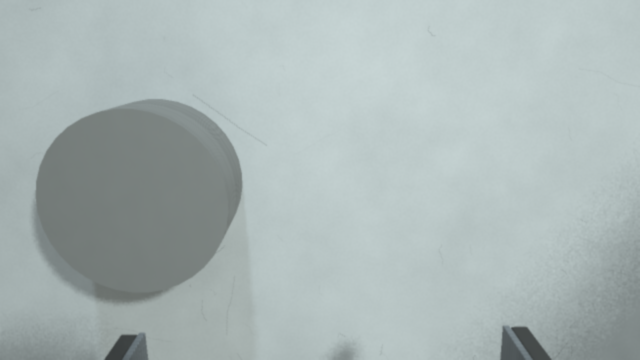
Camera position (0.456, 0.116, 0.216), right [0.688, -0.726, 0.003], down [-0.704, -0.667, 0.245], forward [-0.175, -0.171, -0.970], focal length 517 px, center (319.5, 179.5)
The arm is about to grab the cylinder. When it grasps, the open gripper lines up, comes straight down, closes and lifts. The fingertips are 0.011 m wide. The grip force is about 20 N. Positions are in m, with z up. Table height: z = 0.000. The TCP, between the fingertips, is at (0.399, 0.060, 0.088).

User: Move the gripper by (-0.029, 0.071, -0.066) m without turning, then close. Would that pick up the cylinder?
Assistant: Yes.

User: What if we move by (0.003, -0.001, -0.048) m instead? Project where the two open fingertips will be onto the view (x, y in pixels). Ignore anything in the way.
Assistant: (197, 271) and (464, 266)
